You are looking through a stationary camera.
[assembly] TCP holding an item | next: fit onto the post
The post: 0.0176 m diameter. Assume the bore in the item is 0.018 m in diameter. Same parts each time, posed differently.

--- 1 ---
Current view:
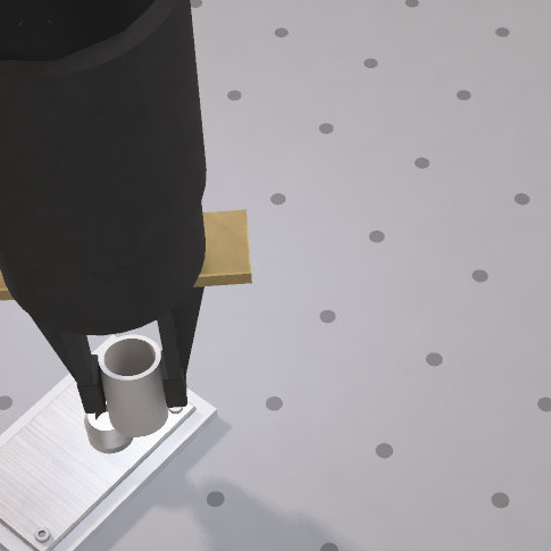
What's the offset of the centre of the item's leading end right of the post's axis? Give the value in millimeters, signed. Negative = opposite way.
+11.5
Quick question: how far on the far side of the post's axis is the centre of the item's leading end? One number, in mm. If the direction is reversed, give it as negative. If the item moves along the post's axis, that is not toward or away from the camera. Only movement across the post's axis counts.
-5.5
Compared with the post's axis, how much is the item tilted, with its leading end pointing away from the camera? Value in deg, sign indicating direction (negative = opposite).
-8
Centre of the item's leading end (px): (139, 414)
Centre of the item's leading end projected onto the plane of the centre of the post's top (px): (140, 419)

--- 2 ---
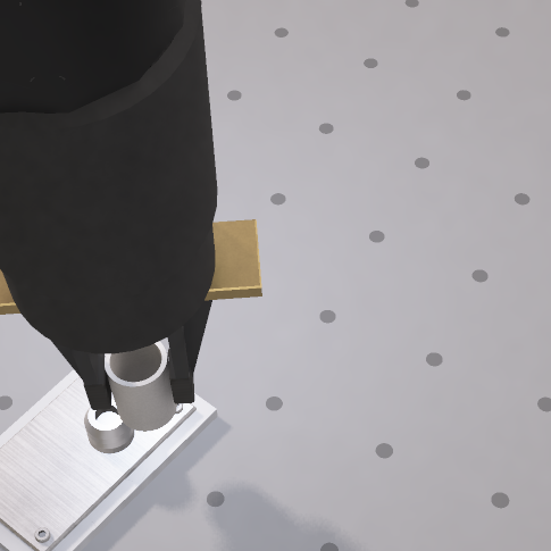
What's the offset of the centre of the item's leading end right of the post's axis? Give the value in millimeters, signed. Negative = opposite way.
+15.2
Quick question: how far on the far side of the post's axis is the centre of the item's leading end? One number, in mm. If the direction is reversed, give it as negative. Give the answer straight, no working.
-4.2
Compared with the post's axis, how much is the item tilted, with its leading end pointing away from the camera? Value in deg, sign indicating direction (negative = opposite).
+1
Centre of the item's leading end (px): (147, 406)
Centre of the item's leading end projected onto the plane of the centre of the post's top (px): (149, 415)

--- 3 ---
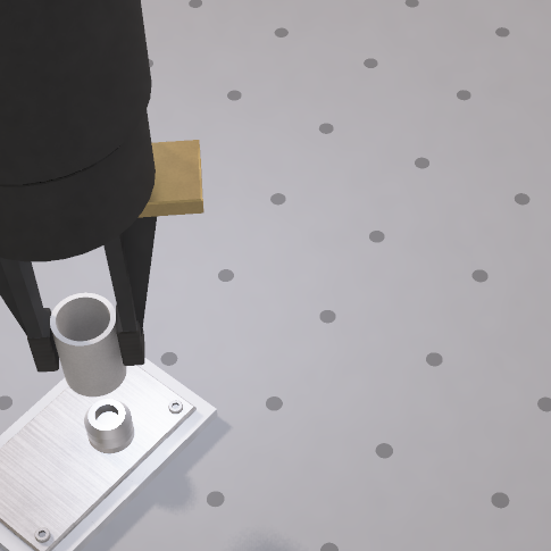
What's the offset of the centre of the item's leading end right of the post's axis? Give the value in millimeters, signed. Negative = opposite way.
0.0
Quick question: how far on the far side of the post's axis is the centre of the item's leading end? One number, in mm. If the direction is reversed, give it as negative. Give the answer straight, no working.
0.0
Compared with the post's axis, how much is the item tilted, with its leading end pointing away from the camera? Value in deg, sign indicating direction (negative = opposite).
0
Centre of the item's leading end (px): (95, 371)
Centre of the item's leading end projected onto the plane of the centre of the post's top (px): (106, 414)

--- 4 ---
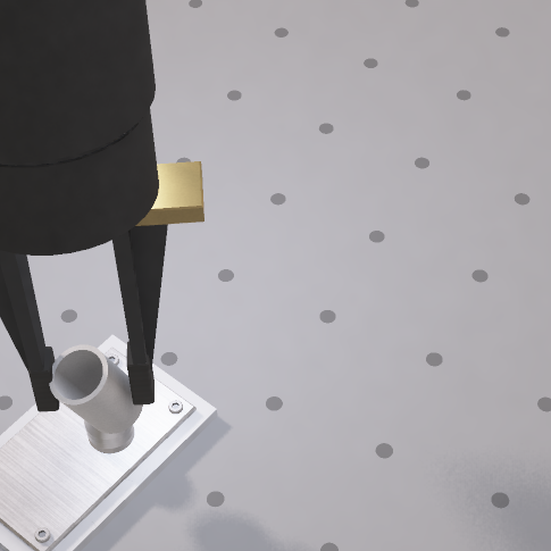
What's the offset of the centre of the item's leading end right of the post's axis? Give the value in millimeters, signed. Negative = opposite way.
+4.0
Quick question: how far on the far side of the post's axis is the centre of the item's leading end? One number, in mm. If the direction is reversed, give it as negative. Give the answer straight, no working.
-5.4
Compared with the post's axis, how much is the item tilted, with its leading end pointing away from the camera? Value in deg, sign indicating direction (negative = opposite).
+7
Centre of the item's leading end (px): (115, 405)
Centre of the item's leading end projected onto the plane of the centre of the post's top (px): (120, 424)

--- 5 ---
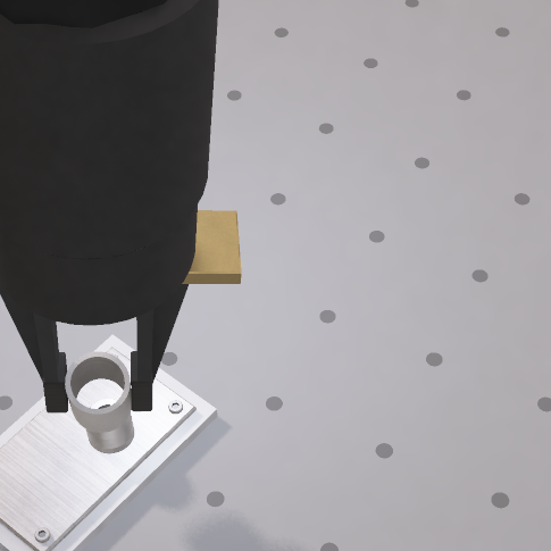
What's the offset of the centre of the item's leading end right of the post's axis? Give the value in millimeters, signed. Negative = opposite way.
-0.8
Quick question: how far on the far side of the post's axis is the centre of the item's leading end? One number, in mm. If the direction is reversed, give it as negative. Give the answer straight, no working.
-2.7
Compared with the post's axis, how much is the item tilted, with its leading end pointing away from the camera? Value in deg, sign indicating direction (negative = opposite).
+21
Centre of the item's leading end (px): (101, 403)
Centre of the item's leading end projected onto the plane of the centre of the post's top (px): (106, 421)

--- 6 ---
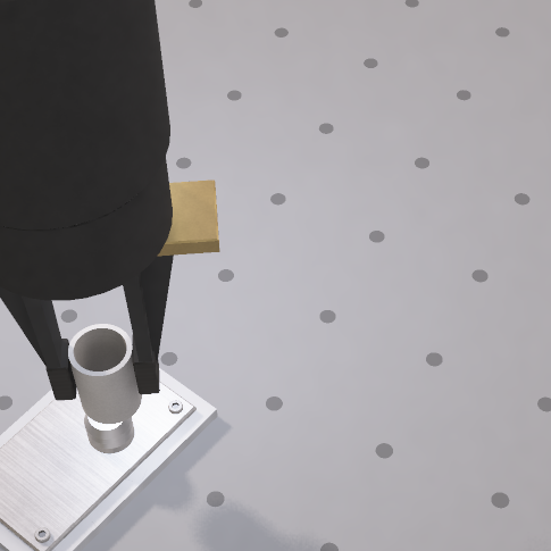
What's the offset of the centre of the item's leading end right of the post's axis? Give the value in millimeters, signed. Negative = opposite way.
+3.1
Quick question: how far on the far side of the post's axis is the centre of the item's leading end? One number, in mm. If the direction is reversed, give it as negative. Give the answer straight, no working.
-2.6
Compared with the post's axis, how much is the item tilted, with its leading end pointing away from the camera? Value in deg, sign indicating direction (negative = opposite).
0
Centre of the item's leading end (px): (111, 398)
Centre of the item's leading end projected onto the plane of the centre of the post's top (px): (116, 418)
